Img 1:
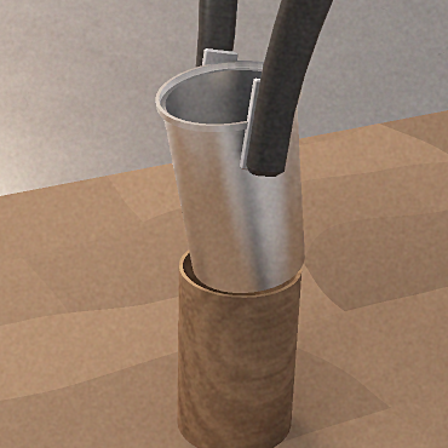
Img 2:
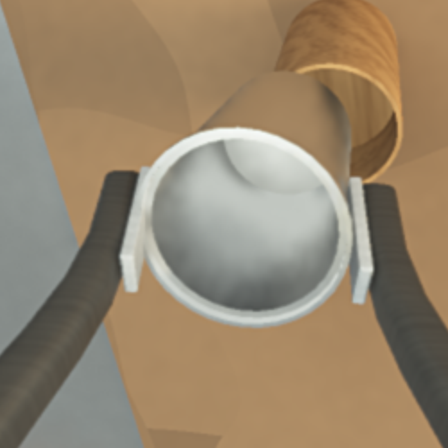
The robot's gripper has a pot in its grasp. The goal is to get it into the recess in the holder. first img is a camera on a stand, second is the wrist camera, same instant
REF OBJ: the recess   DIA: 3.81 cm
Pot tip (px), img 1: (248,259)
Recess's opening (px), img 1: (240,265)
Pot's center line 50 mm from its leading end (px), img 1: (231,119)
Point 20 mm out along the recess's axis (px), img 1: (242,211)
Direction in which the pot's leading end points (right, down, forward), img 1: [0.07, 0.83, 0.56]
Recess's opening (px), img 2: (328,131)
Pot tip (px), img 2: (284,135)
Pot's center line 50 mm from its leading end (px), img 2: (249,213)
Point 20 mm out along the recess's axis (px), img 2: (324,167)
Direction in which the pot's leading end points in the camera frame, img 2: [0.19, -0.35, 0.92]
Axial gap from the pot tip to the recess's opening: 8.9 mm
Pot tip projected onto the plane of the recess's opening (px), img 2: (288,121)
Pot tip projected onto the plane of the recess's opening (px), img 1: (247,283)

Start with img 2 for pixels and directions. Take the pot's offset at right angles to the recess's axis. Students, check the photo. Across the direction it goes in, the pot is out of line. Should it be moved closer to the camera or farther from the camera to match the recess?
Farther

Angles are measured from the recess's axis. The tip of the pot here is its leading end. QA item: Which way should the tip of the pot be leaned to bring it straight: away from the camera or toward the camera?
The tip should be leaned 9° toward the camera.

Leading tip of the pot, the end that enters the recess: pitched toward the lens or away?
Away
